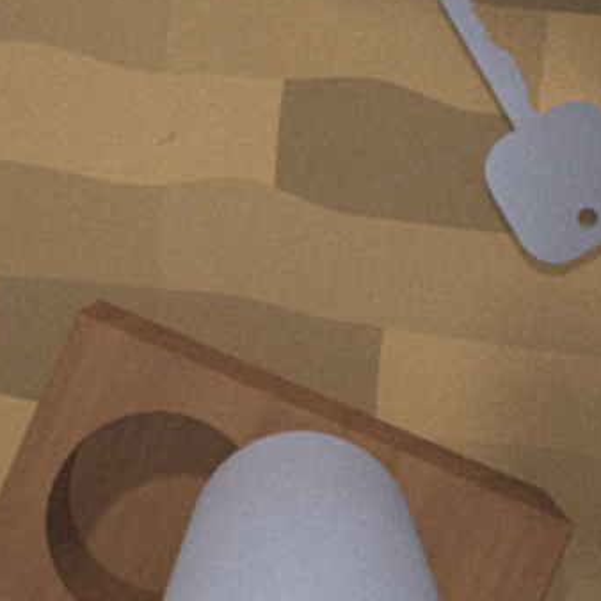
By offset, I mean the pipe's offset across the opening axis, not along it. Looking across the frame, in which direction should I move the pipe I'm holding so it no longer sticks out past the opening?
To the left.

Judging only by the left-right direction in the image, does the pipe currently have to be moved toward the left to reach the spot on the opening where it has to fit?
Yes
